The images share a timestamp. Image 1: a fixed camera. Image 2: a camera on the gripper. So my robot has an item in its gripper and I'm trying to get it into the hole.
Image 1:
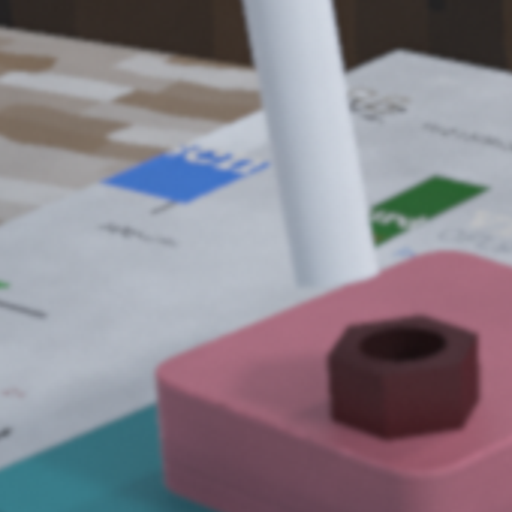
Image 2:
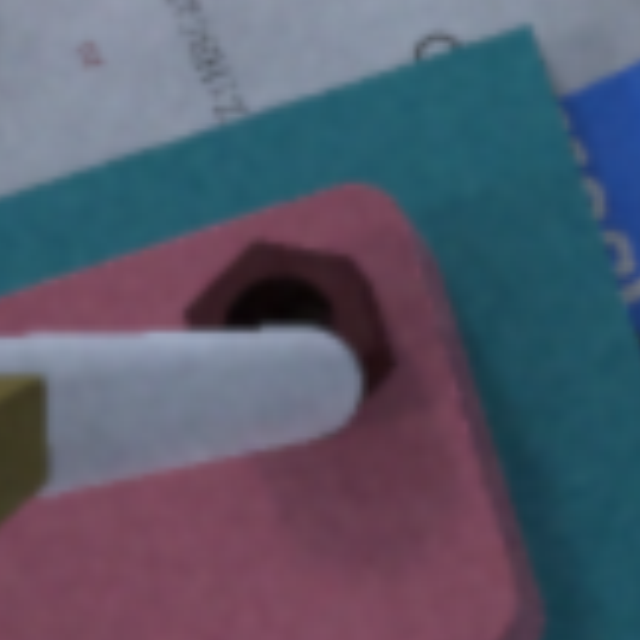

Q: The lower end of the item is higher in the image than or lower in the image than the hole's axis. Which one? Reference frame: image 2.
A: Lower
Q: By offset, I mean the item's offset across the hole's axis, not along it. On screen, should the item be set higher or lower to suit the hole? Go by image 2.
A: higher
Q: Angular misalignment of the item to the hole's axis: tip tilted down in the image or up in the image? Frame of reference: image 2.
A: Up
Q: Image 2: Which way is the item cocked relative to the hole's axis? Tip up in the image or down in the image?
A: Up
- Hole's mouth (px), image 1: (402, 344)
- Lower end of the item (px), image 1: (336, 279)
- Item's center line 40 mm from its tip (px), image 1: (295, 48)
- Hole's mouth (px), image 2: (278, 328)
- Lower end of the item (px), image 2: (305, 384)
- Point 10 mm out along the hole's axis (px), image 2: (257, 308)
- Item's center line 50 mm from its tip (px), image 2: (176, 399)
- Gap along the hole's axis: 10.1 mm
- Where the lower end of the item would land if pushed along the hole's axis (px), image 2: (326, 401)
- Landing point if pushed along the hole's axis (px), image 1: (339, 332)
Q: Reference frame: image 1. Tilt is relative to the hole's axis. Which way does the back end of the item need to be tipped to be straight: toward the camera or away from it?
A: The back end needs to be tipped toward the camera.
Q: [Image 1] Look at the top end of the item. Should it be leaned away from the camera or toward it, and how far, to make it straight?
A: Toward the camera, 14 degrees
